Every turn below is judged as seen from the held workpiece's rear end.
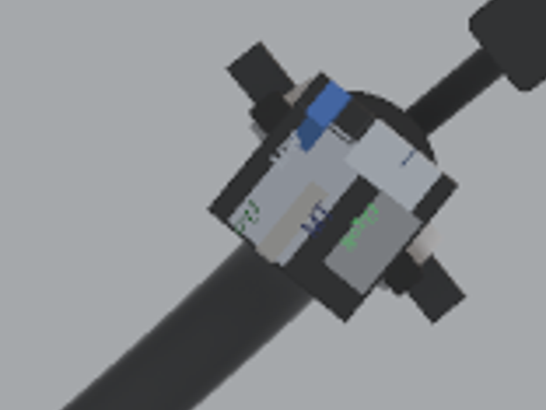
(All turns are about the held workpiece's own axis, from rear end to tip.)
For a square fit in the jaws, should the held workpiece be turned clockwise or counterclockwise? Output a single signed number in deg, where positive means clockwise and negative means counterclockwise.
-11.7

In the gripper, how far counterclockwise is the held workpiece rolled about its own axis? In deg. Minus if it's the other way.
-11.7
